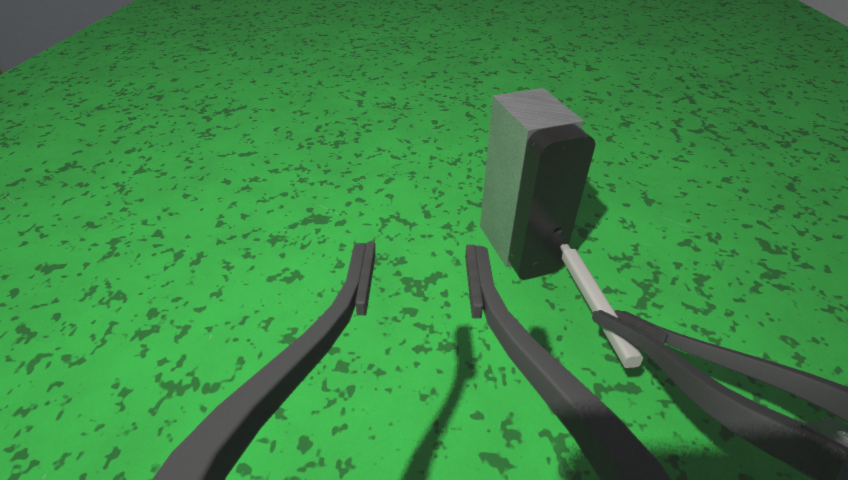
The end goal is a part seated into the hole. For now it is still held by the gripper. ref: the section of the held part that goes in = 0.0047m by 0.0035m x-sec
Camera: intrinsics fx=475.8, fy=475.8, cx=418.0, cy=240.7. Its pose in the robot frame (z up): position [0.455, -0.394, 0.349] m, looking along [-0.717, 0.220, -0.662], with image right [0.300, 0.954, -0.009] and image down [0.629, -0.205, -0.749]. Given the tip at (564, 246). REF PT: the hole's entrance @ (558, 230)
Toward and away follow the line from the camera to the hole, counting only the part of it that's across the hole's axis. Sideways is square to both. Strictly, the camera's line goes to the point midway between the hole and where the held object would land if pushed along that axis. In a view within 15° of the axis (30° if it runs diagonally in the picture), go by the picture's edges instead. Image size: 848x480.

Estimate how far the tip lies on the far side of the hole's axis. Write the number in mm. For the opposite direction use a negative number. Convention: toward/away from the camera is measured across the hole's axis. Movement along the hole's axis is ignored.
13
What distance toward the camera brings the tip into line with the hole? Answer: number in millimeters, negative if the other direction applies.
13
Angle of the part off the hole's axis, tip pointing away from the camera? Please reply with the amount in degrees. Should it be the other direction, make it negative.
12
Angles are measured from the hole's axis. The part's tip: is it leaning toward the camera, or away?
away
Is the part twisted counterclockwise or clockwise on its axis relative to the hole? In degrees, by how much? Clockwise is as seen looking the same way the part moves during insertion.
Hard to tell from this view: somewhere between 39° clockwise and 4° counterclockwise. A closer look or another angle would help.
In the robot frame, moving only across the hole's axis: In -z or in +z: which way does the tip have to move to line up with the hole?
+z
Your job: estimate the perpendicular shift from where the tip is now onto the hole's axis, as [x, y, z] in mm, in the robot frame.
[0.0, -5.5, 11.7]
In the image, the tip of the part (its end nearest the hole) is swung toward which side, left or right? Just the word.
right
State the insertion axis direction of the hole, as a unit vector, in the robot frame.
[-1.00, 0.00, 0.00]
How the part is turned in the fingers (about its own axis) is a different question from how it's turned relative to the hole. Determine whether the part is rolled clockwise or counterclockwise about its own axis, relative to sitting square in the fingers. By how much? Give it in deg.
Unclear from this view: probably between 4° counterclockwise and 47° counterclockwise. A closer look or another angle would help.
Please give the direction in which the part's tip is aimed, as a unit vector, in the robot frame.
[-0.97, 0.20, -0.10]
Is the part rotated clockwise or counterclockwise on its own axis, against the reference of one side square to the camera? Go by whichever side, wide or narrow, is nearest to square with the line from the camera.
clockwise
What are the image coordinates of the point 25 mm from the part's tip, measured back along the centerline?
(581, 275)
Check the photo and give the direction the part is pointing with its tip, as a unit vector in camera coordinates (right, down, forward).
[-0.10, -0.58, 0.81]
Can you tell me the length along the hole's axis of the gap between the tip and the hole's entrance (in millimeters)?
2
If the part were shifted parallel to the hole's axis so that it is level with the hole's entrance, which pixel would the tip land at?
(562, 244)
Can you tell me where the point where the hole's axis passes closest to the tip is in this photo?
(559, 232)
